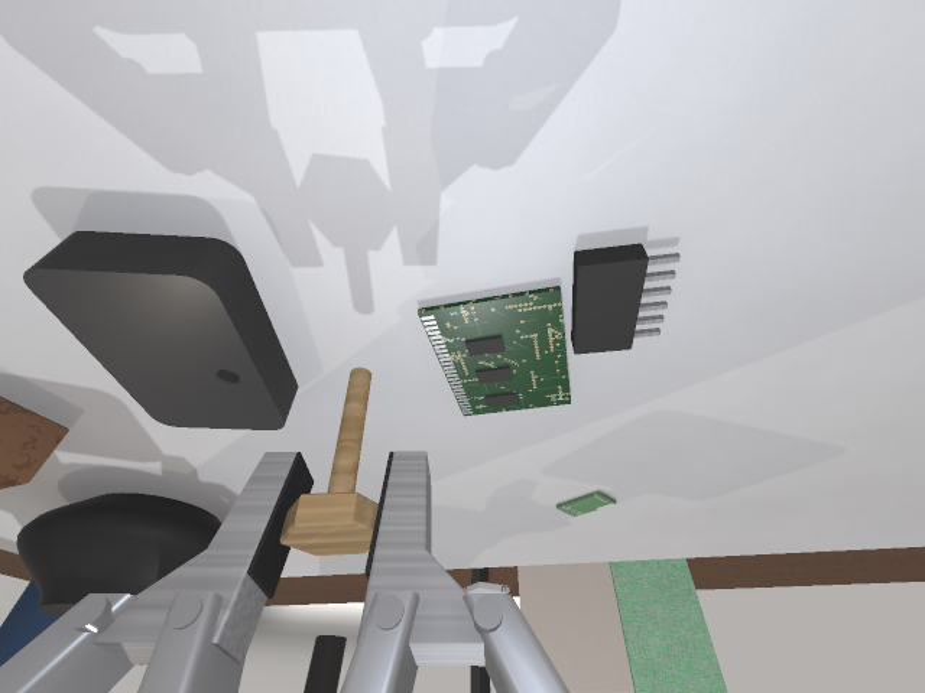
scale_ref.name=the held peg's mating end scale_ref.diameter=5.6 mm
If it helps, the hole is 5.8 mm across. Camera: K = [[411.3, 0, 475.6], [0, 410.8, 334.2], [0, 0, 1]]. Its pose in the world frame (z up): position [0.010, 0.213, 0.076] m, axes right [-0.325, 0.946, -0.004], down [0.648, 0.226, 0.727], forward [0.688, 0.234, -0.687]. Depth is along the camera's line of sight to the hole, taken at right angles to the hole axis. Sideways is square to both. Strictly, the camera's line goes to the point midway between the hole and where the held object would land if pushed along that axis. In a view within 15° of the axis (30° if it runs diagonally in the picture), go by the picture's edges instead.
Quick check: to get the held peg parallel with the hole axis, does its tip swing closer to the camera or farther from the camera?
Closer
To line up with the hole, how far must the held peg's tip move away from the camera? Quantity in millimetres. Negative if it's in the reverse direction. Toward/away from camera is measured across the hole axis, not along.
+19.9
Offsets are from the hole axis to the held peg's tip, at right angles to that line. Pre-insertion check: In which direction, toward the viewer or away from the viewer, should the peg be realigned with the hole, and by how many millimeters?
Away from the viewer, 19.9 mm
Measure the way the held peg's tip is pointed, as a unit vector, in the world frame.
[0.04, -0.06, -1.00]
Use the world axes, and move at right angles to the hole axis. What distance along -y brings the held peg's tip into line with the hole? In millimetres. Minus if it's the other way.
+34.2
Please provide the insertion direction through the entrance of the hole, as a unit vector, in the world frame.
[0.00, 0.00, -1.00]
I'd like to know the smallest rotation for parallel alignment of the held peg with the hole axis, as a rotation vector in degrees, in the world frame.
[3, 2, 0]
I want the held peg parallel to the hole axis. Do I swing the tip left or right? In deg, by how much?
3° right
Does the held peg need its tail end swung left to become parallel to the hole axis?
Yes
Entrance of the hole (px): [227, 377]
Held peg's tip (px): [361, 374]
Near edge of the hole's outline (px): [228, 371]
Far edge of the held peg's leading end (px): [357, 380]
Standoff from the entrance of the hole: 0.3 mm
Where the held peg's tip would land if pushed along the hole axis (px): [361, 373]
